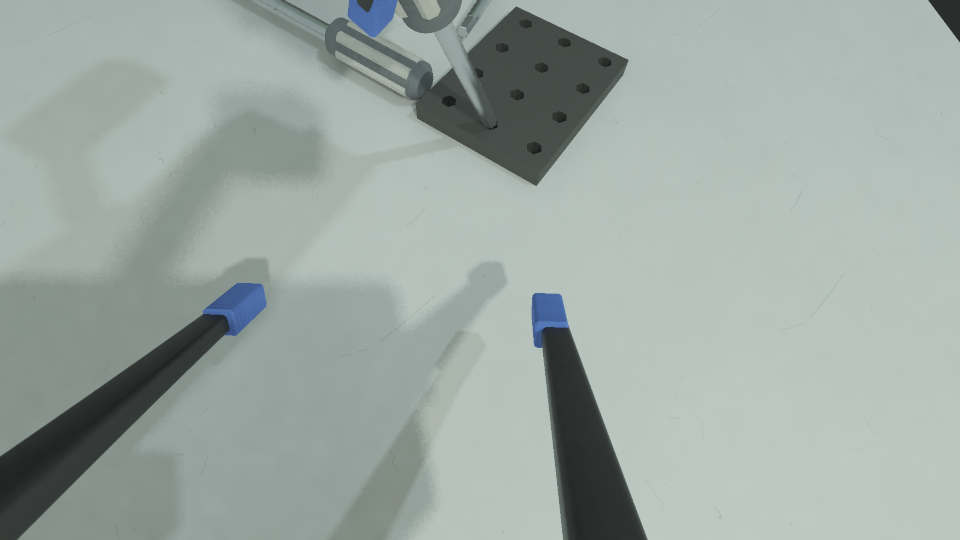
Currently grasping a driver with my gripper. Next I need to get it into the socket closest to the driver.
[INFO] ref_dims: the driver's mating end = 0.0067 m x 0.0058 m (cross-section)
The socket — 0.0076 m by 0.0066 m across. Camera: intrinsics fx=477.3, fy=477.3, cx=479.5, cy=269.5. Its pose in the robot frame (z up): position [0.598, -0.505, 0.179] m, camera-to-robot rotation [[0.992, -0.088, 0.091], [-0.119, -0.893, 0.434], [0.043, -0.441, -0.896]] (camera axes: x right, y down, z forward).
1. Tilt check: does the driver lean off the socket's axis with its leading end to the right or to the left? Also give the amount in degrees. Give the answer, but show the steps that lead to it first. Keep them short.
Leading end at (490, 122)
50 mm back along its center line: (463, 67)
If it were straight, that would be at (498, 24)
The difference has a component of 31.6 px to the left
At about 2.74 px/mm, that's 31.6 / 2.74 = 11.5 mm
Its tail end leans asin(11.5 / 50) = 13° that way, so its leading end points to the right
So: right, 13°

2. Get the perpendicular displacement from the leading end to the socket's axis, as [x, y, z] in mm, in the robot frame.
[0.2, 0.3, 0.0]

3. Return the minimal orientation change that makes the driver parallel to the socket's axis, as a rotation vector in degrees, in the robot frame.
[-18, 18, 0]

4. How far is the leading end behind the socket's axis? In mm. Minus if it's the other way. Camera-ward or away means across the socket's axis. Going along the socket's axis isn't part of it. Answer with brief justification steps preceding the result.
Leading end at (490, 122), socket at (490, 123)
Gap along the axis ≈ 1.4 mm
Pushed straight in, it lands at (490, 124)
Its miss has a component of 0.5 px toward the viewer
Scale that way ≈ 1.63 px/mm
Offset = 0.5 / 1.63 = 0.3 mm
So: -0.3

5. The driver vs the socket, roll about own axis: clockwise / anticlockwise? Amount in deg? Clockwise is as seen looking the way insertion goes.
anticlockwise, 13°

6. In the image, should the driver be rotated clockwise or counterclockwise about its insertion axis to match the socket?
clockwise

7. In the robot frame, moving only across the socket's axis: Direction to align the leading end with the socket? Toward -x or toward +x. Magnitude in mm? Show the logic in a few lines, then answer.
Move to the right ≈ 0.2 mm, along [0.98, -0.19, 0.00]
Move away from the viewer ≈ 0.3 mm, along [0.19, 0.98, 0.00]
x: 0.2 × 0.98 + 0.3 × 0.19 = 0.3 mm
So: +x, 0.3 mm

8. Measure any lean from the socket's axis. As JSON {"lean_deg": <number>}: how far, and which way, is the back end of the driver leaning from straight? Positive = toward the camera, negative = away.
{"lean_deg": 22}

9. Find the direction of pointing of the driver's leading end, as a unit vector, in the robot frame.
[0.30, 0.31, -0.90]

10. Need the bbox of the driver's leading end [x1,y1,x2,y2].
[484, 116, 496, 127]

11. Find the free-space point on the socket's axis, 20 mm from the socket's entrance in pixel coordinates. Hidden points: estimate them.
(493, 90)

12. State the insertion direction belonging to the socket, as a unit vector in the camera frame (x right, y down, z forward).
[-0.04, 0.44, 0.90]
